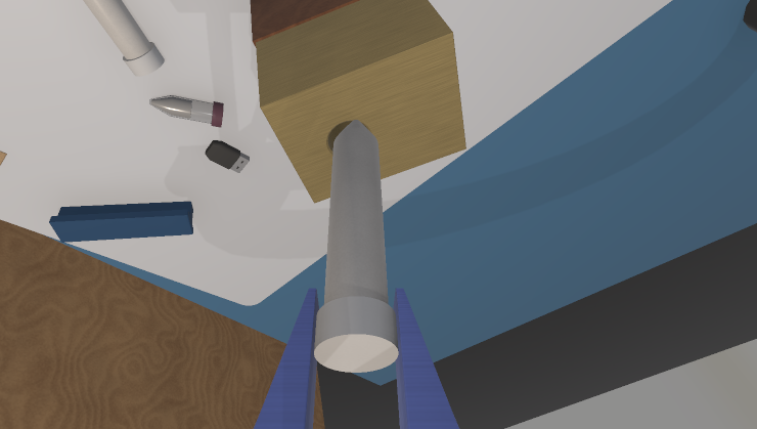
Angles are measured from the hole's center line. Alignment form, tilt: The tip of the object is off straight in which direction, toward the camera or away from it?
The tip is off straight by 4° away from the camera.

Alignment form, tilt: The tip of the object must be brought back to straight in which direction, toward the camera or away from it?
The tip must be brought back 4° toward the camera.

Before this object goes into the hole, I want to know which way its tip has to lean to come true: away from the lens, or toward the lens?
Toward the lens

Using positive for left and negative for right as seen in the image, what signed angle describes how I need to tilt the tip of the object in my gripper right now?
10°

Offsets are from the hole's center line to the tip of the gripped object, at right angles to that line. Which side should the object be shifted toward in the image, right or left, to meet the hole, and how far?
Left, 5.5 mm

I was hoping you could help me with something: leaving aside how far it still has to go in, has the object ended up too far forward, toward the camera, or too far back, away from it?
forward

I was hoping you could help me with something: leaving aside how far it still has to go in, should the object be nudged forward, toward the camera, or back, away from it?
back
